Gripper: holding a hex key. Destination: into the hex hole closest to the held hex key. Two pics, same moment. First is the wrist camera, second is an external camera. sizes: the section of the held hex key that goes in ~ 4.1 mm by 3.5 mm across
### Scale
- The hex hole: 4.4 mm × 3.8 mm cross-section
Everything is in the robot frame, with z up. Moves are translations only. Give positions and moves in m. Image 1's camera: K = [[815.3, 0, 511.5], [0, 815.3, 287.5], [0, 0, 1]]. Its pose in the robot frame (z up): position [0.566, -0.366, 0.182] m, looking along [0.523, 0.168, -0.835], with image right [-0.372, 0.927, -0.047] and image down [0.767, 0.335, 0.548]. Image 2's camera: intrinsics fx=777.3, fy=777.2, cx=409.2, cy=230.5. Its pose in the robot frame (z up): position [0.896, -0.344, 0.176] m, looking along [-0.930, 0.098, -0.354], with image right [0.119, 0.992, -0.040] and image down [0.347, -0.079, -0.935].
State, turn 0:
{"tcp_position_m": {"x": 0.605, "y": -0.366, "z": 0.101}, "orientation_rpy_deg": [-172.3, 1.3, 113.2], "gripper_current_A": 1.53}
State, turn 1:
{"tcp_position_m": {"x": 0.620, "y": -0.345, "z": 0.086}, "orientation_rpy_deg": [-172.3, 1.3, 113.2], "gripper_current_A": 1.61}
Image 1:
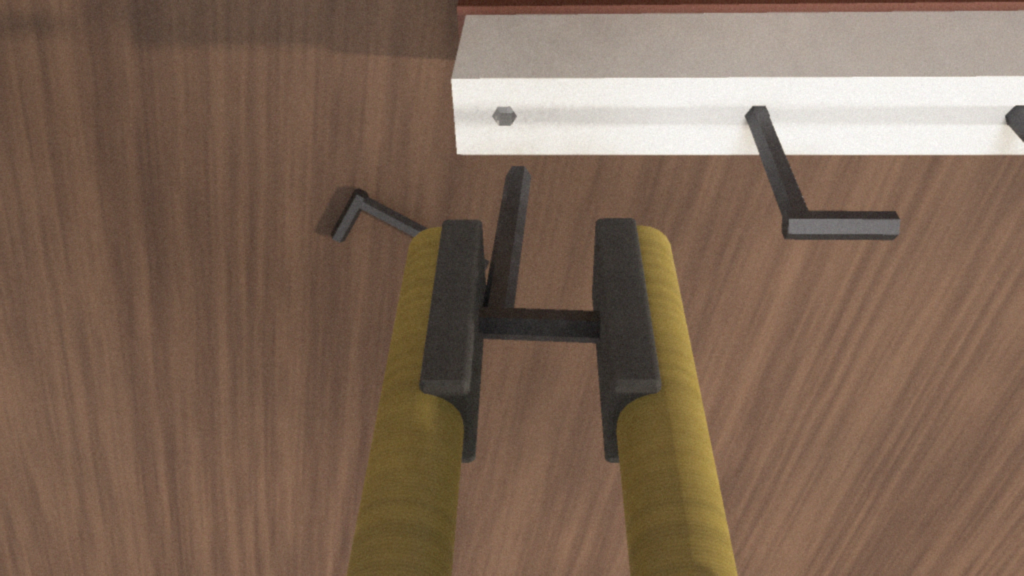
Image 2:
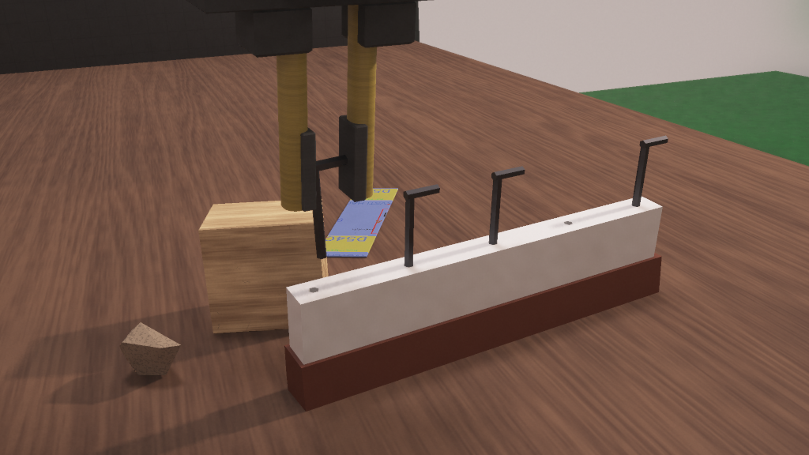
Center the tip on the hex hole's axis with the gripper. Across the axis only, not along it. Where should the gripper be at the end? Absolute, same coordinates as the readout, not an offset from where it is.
{"x": 0.619, "y": -0.349, "z": 0.086}

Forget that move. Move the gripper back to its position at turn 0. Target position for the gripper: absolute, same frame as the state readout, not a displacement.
{"x": 0.605, "y": -0.366, "z": 0.101}

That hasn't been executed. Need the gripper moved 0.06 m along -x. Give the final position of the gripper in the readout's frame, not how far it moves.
{"x": 0.560, "y": -0.345, "z": 0.086}
